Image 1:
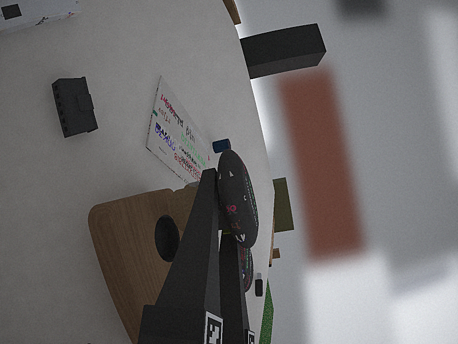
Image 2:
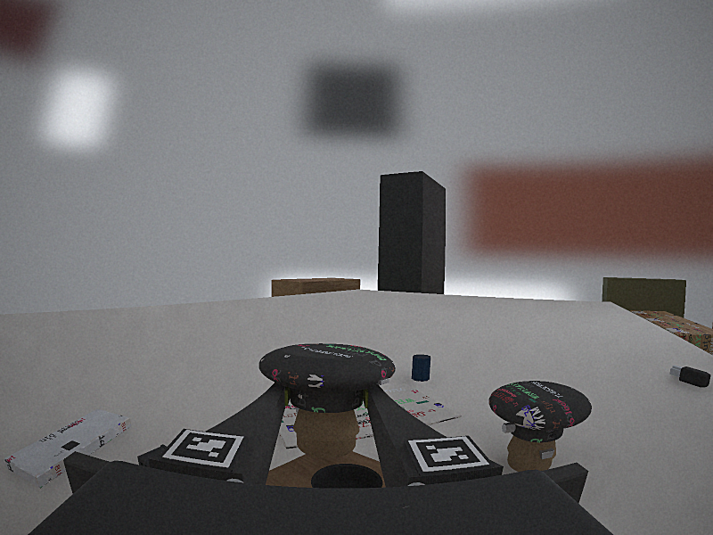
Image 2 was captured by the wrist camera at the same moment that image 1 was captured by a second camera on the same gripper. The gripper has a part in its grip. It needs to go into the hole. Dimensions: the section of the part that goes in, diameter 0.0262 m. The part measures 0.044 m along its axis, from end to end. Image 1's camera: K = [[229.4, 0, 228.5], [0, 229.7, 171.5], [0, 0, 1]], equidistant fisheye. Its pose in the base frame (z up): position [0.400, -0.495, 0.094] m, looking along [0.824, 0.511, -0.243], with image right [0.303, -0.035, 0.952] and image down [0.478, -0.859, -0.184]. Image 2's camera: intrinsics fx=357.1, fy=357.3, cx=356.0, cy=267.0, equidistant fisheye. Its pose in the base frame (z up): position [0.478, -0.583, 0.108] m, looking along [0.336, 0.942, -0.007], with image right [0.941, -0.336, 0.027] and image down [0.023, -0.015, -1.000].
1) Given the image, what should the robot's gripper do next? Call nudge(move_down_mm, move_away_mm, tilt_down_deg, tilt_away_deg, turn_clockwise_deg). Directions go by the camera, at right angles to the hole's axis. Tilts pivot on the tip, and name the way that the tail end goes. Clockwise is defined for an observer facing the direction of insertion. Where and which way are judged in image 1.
nudge(16.2, -0.8, 3, -3, 0)
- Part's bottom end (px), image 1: (180, 211)
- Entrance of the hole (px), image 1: (168, 238)
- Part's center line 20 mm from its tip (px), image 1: (210, 204)
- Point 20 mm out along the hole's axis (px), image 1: (197, 236)
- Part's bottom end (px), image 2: (326, 445)
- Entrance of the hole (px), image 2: (346, 481)
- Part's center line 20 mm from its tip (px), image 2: (326, 404)
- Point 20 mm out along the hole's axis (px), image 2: (347, 441)
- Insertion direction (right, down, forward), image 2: [-0.03, 1.00, 0.01]
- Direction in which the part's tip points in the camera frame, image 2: [-0.03, 1.00, -0.07]
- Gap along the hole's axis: 10 mm
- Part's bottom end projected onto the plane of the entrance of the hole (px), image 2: (326, 465)
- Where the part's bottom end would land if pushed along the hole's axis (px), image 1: (165, 212)
